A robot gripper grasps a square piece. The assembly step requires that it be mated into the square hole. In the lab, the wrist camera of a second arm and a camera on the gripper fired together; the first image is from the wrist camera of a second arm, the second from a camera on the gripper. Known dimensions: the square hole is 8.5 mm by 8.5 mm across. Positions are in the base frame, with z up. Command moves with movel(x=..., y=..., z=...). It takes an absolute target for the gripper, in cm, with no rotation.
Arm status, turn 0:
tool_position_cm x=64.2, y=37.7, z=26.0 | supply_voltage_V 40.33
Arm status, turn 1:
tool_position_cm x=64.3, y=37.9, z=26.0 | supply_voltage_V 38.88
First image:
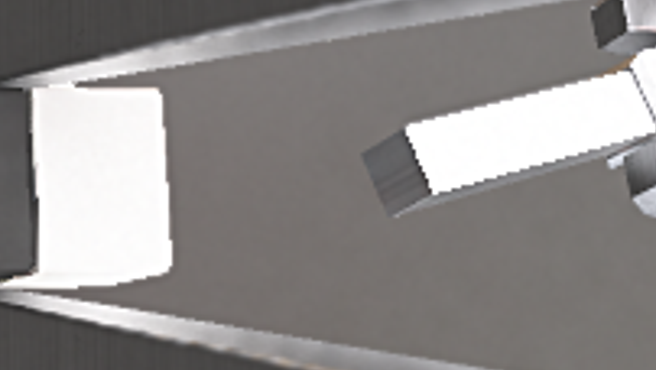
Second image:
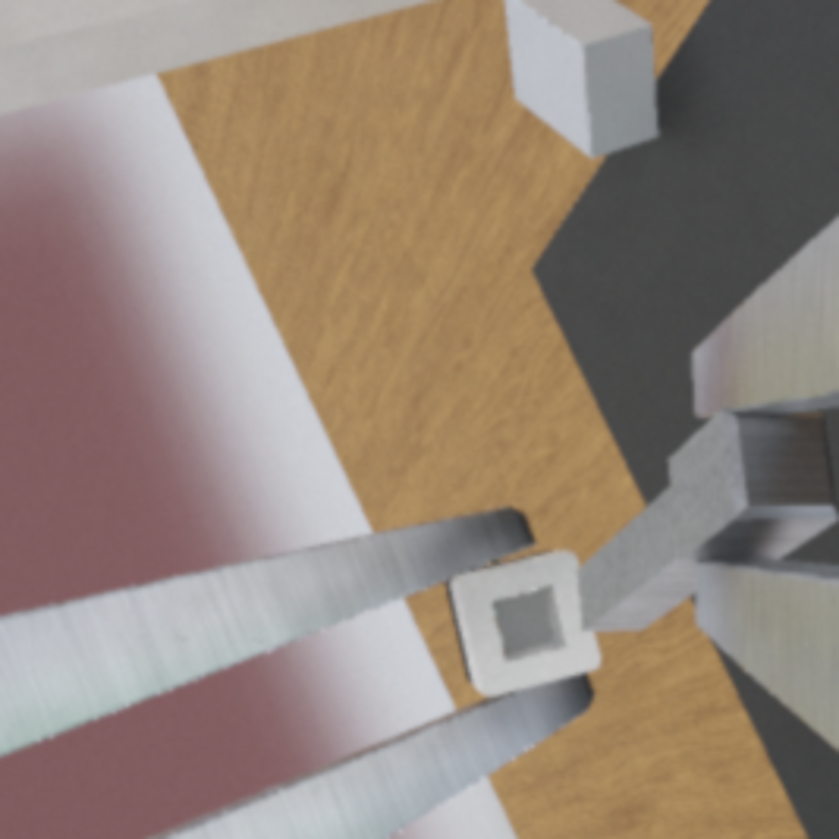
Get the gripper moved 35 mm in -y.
movel(x=64.3, y=34.4, z=26.0)

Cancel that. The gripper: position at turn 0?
x=64.2, y=37.7, z=26.0
